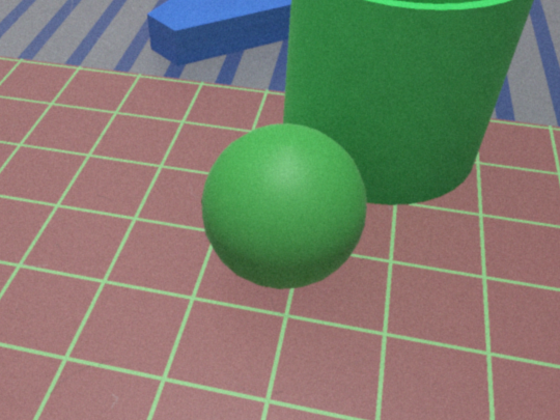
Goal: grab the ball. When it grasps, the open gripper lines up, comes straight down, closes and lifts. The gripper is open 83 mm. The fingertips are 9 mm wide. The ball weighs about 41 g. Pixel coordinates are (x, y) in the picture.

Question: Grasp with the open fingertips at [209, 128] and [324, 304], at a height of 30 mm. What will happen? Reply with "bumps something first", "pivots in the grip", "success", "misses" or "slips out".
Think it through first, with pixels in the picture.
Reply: Way in: clear.
The fingers overlap it by 20 mm from their tips.
Width at the pads: 48 mm
Once gripped, the pads press on it about 20° from head-on.
Weight: about 41 g
Center of mass: [283, 207], 9 mm horizontally from the middle of where it's gripped
The pads can hold that.
Answer: success
